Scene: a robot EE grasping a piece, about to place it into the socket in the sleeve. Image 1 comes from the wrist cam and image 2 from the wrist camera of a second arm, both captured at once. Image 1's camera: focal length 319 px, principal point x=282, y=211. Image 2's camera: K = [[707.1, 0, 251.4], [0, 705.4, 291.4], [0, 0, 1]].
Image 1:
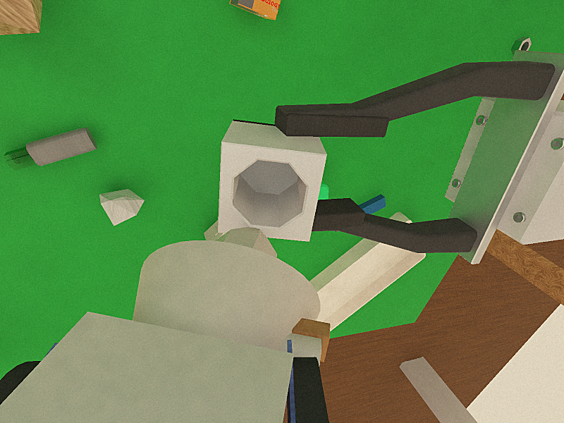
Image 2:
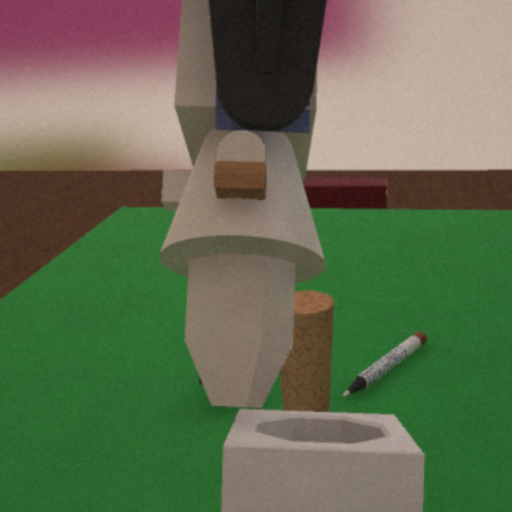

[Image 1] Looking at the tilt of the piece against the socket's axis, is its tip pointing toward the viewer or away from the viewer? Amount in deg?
0.4 degrees away
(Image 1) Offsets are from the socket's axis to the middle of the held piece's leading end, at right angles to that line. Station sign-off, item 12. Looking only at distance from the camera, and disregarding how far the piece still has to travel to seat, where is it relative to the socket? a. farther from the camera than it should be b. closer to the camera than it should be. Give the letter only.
a
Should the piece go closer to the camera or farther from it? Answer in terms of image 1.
Closer
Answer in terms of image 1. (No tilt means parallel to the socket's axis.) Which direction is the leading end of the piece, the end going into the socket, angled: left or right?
right
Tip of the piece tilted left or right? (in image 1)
Right
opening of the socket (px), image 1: x=269, y=196
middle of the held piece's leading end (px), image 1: x=252, y=239
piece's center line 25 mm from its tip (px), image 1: x=228, y=291
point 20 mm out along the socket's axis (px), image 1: x=267, y=231
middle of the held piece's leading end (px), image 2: x=236, y=406
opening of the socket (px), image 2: x=319, y=427
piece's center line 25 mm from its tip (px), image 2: x=242, y=269
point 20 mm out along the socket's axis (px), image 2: x=322, y=311
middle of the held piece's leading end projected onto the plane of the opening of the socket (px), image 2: x=236, y=420
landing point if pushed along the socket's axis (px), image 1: x=253, y=235
